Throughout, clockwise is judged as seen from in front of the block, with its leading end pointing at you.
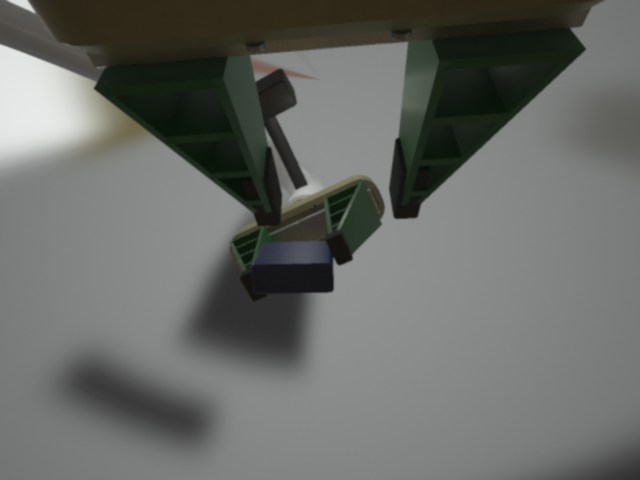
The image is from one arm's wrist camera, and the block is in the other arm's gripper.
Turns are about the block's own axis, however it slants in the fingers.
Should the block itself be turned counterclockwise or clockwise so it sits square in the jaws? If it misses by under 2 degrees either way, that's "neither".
Counterclockwise
